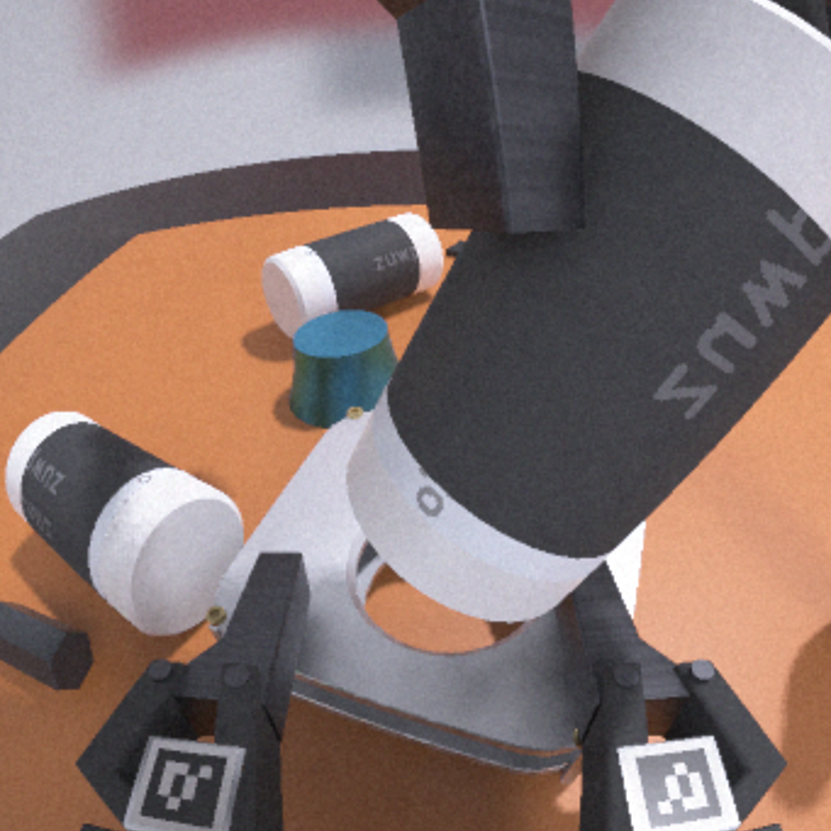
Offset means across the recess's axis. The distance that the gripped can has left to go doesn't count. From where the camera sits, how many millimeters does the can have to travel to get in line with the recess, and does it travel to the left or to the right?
2 mm, to the left

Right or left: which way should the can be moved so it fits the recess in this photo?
left

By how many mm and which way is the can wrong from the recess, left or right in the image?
2 mm right

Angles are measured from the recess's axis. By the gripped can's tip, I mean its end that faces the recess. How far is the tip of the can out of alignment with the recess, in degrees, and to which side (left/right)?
28 degrees, left

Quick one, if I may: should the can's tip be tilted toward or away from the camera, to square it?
Away

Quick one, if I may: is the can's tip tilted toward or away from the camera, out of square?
Toward

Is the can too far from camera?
No

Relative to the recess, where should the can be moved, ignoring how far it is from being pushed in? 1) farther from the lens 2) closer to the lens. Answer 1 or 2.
1
